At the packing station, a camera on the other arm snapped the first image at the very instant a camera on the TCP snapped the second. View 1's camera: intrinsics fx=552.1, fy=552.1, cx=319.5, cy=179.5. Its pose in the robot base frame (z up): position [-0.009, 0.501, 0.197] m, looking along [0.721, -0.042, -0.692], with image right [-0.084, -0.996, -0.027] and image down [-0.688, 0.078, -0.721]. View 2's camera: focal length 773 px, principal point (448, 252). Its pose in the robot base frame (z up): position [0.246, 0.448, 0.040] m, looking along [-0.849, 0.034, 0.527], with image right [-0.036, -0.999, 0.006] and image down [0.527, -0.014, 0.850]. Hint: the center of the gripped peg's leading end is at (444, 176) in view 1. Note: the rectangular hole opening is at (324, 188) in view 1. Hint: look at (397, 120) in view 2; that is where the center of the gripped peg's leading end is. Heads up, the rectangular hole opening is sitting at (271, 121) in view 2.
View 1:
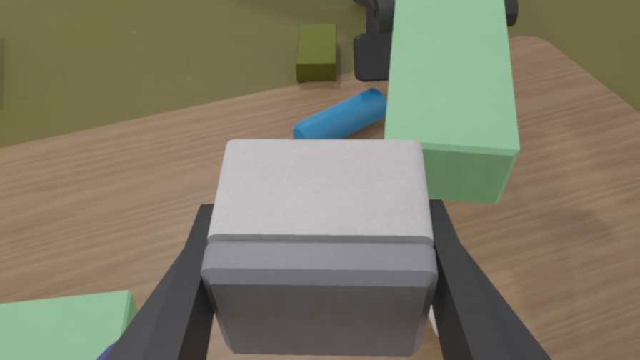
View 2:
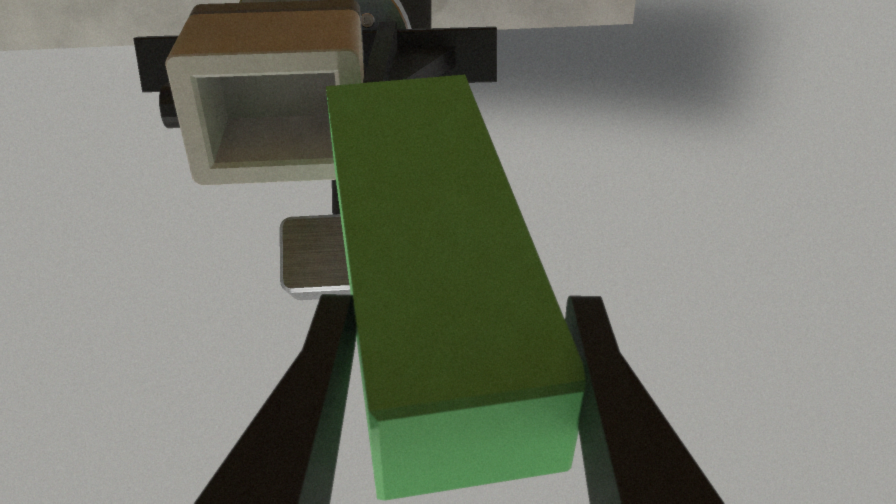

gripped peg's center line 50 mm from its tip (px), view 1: (444, 40)
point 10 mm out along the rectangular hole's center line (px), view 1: (325, 157)
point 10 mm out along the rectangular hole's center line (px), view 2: (267, 142)
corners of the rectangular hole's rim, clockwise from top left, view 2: (195, 79), (334, 74), (342, 159), (213, 165)
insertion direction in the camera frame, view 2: [-0.08, -0.60, 0.80]
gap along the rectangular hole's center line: 6 mm
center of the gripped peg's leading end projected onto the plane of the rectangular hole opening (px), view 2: (396, 109)
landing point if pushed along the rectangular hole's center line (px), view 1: (447, 194)
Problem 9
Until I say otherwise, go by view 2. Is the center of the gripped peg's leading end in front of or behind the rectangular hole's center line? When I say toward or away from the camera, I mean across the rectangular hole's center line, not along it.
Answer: in front
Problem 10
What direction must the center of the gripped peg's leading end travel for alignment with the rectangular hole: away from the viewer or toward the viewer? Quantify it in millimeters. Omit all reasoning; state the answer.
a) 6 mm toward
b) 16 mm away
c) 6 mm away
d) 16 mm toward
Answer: c
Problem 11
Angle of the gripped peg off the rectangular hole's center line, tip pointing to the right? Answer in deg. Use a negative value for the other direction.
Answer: -6
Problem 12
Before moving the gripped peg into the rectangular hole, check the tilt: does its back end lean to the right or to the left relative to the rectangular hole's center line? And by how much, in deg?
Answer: right, 6 degrees
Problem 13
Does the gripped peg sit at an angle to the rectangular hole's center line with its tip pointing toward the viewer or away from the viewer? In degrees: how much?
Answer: toward, 4 degrees
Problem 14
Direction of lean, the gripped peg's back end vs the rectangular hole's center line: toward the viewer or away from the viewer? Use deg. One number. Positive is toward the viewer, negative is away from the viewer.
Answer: -4
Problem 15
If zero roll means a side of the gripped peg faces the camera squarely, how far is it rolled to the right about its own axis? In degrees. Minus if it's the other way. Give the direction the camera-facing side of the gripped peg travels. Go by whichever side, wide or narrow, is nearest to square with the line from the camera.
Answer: 10
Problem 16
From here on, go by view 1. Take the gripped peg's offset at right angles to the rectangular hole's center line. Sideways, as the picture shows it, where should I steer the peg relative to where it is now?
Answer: Further left
